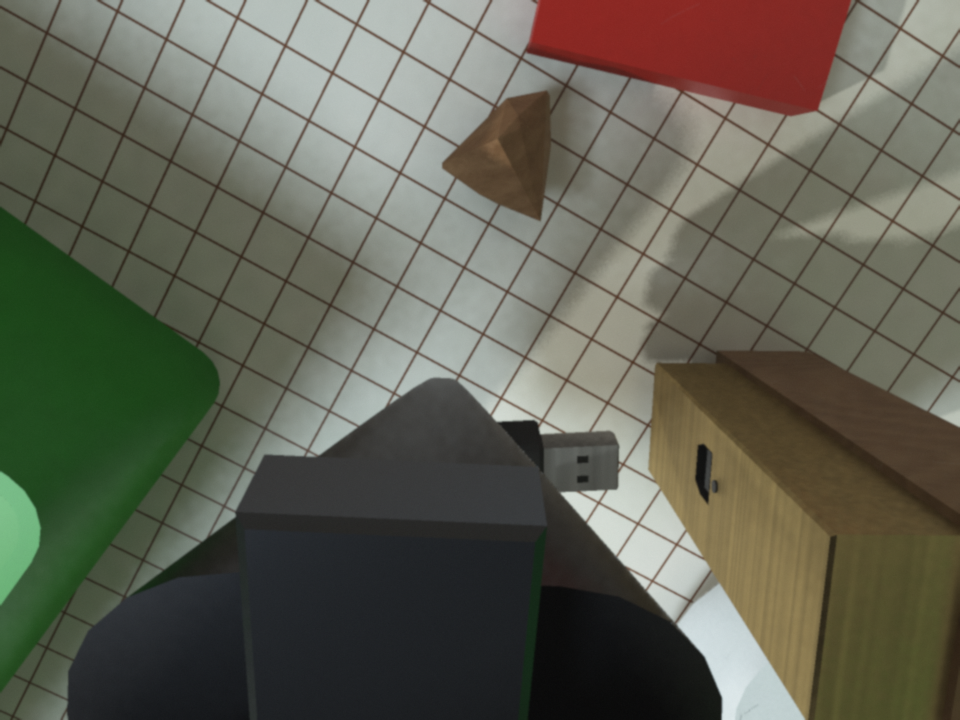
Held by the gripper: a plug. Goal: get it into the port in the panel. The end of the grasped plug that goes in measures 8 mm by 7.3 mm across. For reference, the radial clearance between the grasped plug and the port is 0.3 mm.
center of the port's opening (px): (703, 470)
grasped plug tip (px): (614, 456)
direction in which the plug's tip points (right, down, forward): [1.00, -0.05, 0.00]
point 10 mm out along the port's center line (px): (640, 470)
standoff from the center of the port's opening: 14 mm
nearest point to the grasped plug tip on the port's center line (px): (616, 469)
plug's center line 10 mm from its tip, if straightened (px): (552, 455)
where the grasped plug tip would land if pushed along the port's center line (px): (700, 457)
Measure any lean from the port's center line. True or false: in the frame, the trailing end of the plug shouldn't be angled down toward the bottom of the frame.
True
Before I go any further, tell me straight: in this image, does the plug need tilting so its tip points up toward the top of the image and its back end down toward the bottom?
No
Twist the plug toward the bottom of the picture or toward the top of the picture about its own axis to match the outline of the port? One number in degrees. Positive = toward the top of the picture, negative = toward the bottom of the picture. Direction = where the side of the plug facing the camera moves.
+9
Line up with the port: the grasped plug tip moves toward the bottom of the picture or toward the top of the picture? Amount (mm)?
2 mm down
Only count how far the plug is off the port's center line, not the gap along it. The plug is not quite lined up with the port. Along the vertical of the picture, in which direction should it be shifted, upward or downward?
Downward
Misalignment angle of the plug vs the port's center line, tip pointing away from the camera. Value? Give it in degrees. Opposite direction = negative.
-1
